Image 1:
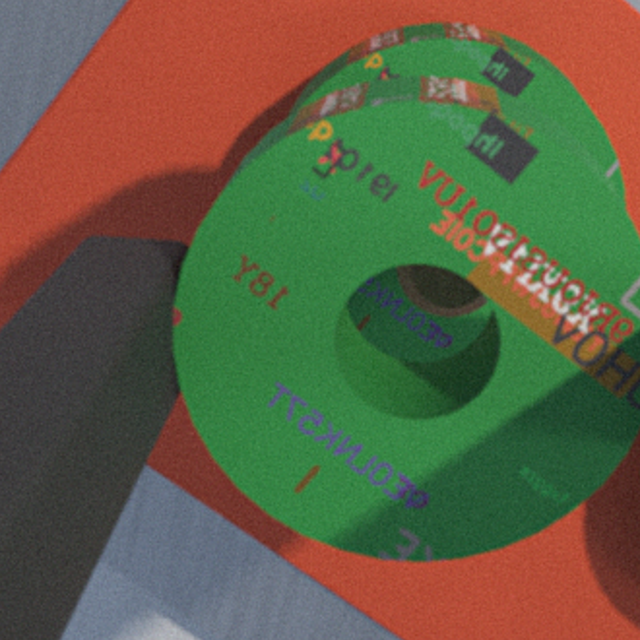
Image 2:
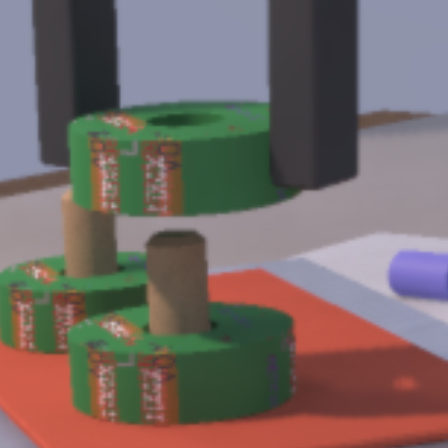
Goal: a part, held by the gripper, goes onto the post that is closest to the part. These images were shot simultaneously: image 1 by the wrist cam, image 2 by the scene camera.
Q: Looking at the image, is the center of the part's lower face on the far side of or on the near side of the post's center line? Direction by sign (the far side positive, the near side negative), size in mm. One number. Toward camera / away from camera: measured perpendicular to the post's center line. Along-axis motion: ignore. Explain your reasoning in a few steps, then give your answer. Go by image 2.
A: Image 2: leading end at (187, 192), post at (175, 233)
Image 1: leading end at (419, 292), post at (451, 270)
Let g be the gap along the axis, d the offset away from image 2's camera, and s the offset to the right in image 2
s ≈ 3.1 mm
In image 2 it looks 8.6 mm out along the axis: 0.98 g + 0.18 d = 8.6
In image 1 it looks 2.0 mm out along the axis: 0.33 g + 0.85 d + 0.41 s = 2.0
Solving: g = 9.3 mm, d = -2.7 mm
=> -2.7
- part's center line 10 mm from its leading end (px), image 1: (418, 322)
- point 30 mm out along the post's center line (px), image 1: (465, 369)
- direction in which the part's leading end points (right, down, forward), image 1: [0.01, -0.25, 0.97]
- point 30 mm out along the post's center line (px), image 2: (168, 97)
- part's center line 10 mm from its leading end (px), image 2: (185, 147)
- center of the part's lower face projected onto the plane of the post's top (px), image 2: (189, 234)
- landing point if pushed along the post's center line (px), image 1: (418, 266)
